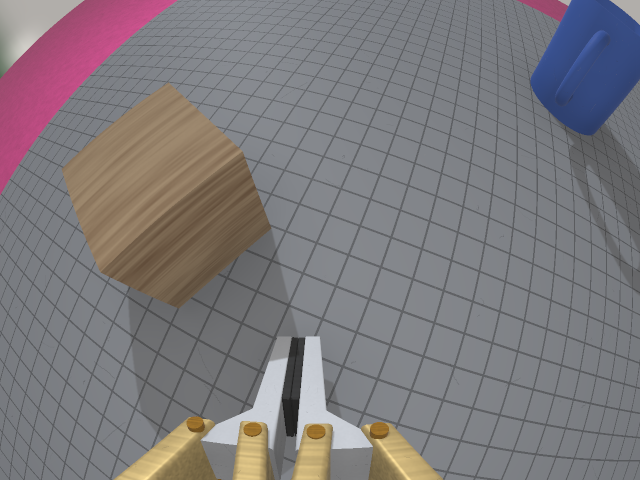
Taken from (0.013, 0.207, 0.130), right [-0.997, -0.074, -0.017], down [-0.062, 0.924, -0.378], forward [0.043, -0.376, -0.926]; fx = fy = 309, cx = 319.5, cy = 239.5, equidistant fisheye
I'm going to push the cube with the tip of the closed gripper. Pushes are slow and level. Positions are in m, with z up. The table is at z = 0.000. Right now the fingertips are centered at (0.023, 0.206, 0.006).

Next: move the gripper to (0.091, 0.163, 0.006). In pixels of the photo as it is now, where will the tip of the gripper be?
(167, 241)

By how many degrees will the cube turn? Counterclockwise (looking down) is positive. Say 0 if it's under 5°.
-35
